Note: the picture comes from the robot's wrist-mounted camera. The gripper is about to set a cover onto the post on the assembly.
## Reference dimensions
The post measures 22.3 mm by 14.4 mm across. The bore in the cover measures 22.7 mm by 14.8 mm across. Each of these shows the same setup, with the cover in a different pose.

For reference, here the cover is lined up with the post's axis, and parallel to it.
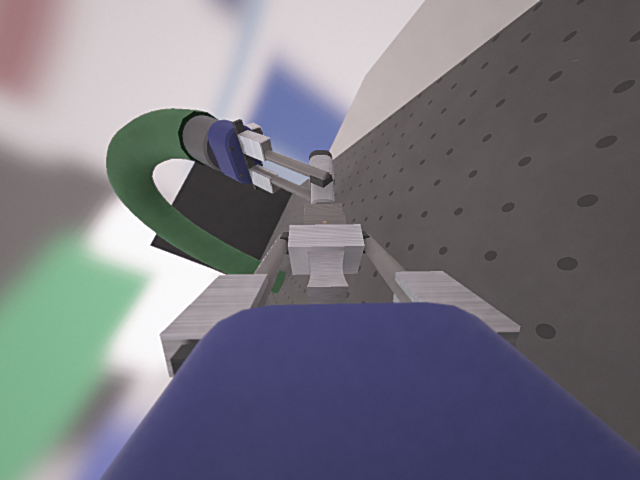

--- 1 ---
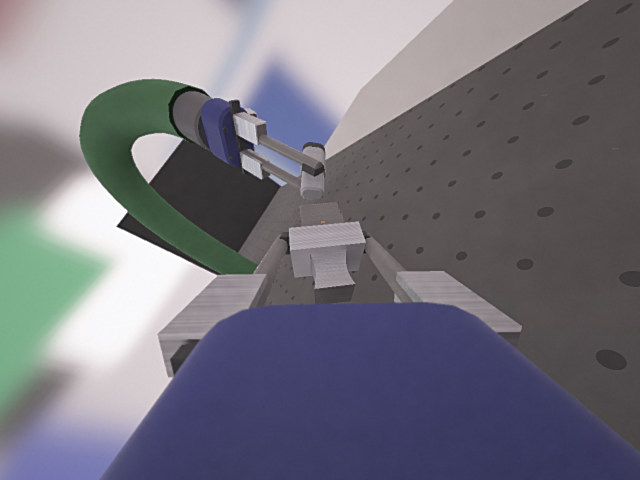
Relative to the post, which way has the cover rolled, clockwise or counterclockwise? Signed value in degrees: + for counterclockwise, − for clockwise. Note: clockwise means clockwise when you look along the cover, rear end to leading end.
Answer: 8.1
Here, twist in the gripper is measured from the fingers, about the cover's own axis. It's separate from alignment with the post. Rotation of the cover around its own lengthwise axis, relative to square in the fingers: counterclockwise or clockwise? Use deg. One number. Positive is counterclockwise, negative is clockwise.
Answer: -0.1
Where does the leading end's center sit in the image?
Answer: (318, 214)
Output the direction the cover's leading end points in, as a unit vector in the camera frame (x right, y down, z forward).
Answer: [-0.13, -0.77, 0.63]
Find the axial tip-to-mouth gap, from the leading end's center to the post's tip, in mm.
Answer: 21.0

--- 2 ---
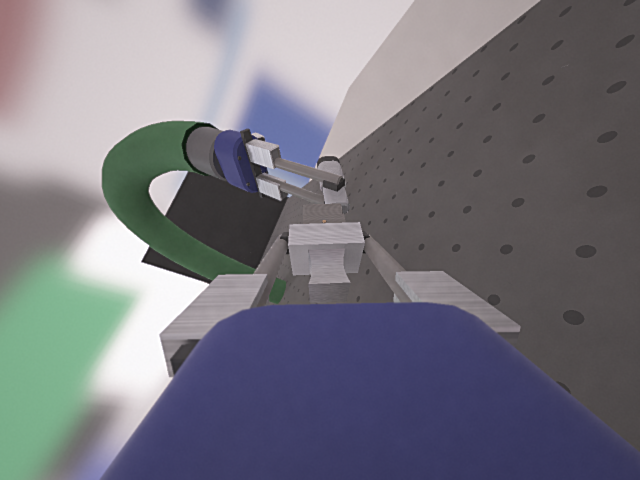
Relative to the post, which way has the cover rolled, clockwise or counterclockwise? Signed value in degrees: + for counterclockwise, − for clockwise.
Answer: 0.0
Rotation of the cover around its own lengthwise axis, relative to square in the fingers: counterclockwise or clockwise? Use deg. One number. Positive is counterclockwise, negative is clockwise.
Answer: 0.1
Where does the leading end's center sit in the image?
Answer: (322, 214)
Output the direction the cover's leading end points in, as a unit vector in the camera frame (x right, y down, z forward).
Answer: [-0.05, -0.74, 0.68]
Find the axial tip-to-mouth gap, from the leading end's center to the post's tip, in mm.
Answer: 7.2

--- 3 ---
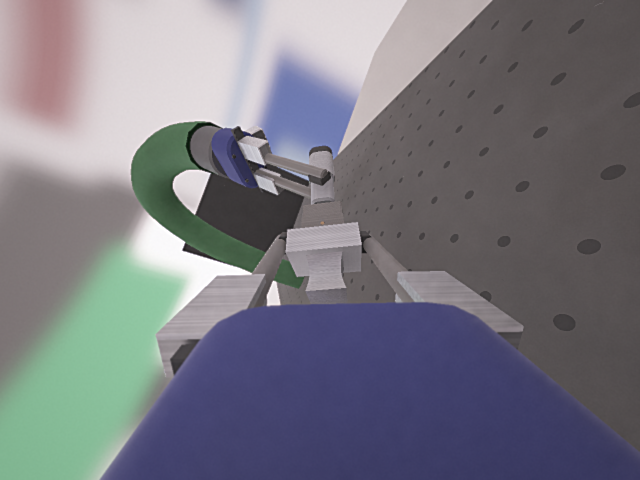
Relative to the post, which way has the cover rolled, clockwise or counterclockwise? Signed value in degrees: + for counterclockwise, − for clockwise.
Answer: 0.0
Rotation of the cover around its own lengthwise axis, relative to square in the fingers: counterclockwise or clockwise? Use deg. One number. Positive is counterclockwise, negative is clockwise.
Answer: 7.9
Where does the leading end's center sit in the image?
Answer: (323, 213)
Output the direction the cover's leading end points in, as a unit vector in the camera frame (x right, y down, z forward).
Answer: [-0.03, -0.79, 0.61]
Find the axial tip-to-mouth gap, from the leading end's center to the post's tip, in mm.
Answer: 10.1

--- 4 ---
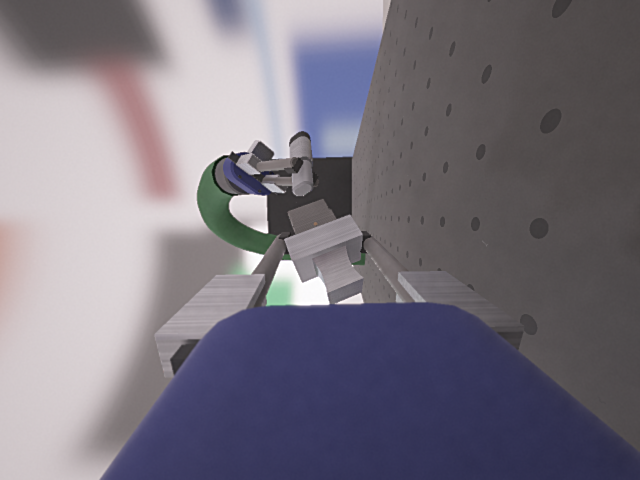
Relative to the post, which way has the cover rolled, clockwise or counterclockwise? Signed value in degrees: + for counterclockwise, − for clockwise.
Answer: -29.2
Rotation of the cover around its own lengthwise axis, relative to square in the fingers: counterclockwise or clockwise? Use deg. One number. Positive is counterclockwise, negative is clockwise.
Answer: 7.2
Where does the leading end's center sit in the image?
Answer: (308, 214)
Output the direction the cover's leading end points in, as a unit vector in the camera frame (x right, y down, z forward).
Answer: [-0.36, -0.75, 0.56]
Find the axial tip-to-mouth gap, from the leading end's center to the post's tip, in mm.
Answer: 33.9

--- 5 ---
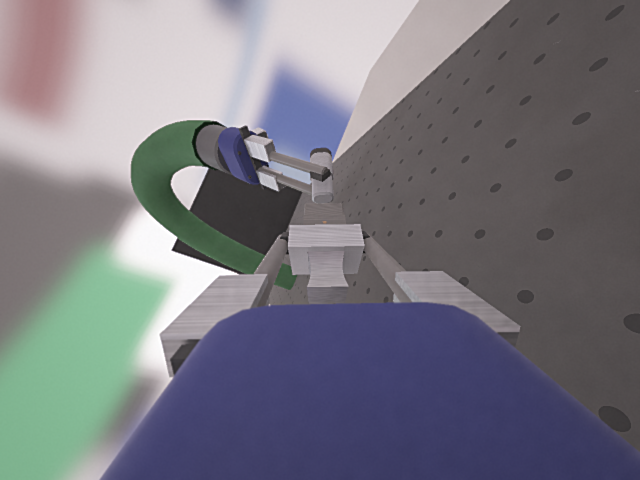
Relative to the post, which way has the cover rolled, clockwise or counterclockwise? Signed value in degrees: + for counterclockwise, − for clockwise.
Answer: -4.5
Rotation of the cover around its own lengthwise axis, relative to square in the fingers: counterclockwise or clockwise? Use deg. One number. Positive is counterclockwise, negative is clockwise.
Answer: 0.0
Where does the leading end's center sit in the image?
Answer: (323, 213)
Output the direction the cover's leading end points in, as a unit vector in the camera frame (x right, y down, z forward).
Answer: [-0.02, -0.77, 0.64]
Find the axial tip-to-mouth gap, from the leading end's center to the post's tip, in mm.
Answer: 29.4

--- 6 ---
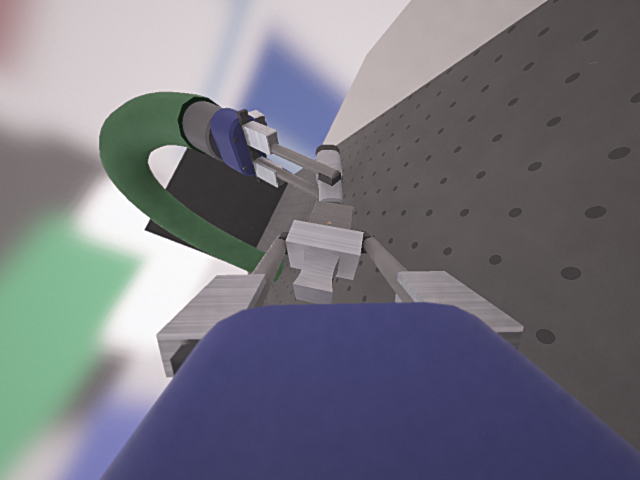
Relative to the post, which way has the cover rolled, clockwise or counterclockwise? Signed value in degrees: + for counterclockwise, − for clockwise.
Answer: 1.7
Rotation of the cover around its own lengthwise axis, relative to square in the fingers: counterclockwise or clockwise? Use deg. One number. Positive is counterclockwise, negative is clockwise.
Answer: -0.1
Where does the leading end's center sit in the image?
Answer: (334, 213)
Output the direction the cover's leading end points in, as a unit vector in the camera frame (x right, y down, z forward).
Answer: [0.22, -0.78, 0.58]
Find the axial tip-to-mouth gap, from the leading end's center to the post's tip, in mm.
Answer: 10.1

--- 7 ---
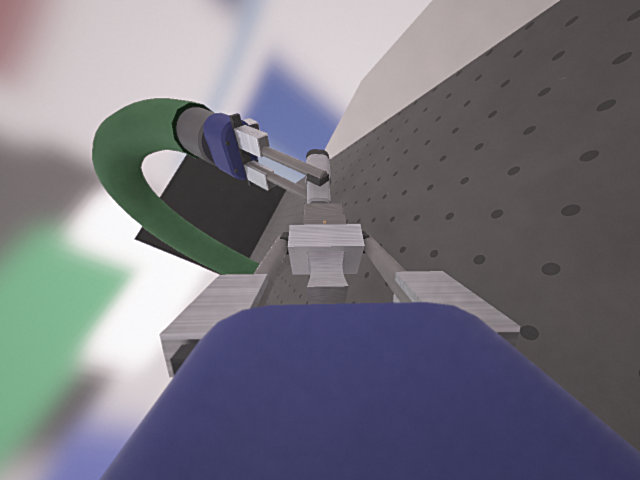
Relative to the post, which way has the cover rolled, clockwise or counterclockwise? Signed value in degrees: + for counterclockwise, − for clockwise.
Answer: 3.5
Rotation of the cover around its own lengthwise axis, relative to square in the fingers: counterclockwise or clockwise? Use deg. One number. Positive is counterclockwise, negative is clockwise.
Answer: 0.0
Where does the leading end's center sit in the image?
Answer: (323, 213)
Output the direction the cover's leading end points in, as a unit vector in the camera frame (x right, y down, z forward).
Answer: [-0.02, -0.77, 0.64]
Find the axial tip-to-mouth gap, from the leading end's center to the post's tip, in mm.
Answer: 10.7
